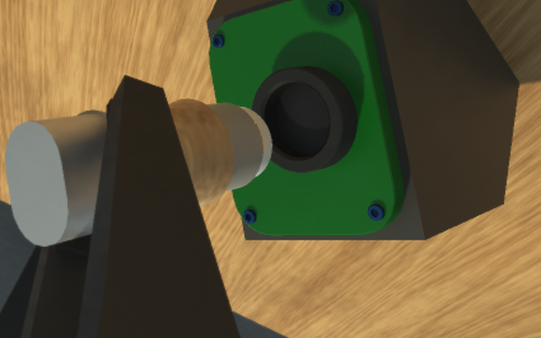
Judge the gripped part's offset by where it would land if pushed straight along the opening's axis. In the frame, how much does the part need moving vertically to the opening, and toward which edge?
3.2 mm, toward the top edge
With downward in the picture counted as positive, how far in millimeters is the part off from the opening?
+3.2 mm
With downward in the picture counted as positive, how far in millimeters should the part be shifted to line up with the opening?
-3.2 mm
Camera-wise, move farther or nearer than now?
Nearer
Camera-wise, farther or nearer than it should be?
Farther
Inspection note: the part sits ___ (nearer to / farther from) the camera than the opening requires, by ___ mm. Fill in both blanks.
Farther from, 1.4 mm
